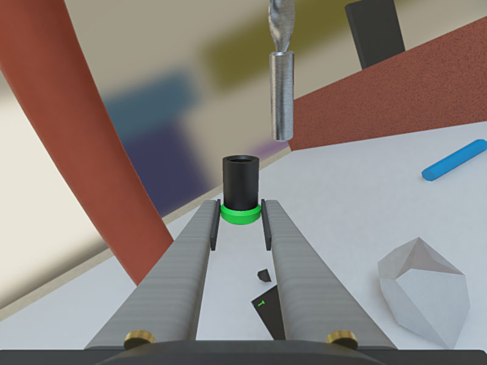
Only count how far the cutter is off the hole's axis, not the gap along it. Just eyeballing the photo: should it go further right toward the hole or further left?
It should go further left.
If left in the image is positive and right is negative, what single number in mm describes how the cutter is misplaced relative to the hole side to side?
-20.5 mm
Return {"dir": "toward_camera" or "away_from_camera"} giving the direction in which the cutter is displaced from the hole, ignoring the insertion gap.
{"dir": "away_from_camera"}
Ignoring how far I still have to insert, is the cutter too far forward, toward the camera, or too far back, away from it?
It's too far back.
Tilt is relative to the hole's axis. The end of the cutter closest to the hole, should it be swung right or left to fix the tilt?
It should be swung left.
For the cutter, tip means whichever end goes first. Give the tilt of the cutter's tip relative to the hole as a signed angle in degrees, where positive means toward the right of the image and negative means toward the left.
+4°
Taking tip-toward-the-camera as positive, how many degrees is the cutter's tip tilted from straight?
-13 degrees
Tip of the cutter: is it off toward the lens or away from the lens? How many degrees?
Away from the lens, 13°
